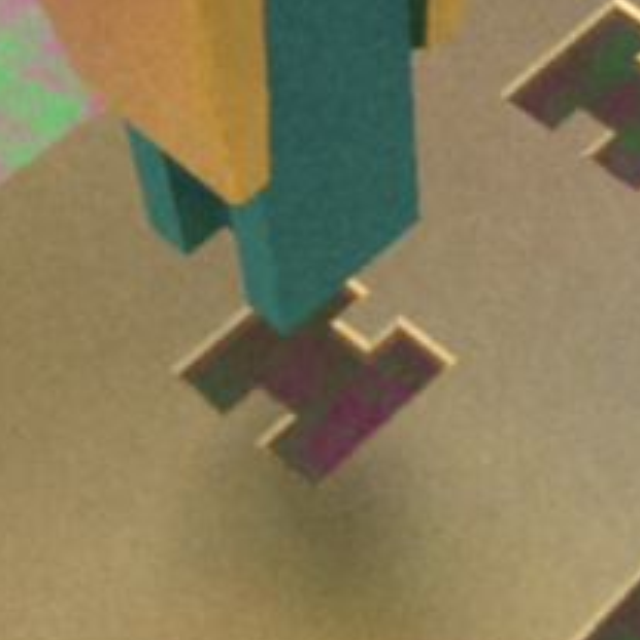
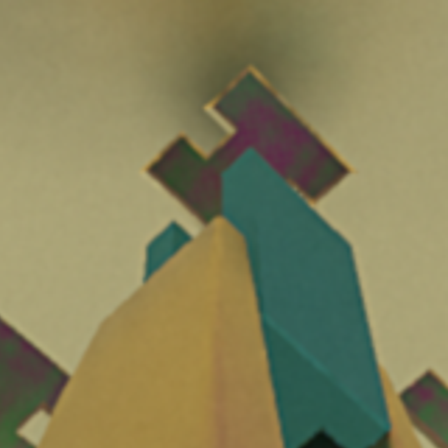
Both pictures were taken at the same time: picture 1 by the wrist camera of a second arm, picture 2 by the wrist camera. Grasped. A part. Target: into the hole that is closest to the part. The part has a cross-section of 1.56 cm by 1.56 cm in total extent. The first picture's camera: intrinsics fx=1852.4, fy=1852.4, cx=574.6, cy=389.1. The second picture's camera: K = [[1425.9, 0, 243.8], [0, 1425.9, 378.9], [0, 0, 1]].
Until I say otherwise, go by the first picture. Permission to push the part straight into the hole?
Yes. It's lined up and straight, so guide it straight in.
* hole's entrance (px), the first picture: (313, 365)
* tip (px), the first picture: (286, 227)
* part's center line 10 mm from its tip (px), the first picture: (274, 150)
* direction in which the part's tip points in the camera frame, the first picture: [-0.04, 0.53, 0.85]
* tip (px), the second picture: (249, 243)
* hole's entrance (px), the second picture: (248, 173)
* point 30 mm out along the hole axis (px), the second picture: (253, 279)
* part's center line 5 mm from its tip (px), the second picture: (250, 262)
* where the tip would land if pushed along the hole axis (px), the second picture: (245, 168)
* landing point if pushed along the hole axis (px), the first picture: (308, 368)
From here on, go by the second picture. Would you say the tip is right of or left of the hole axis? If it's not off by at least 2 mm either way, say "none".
none
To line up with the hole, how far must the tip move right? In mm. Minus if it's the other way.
0.3
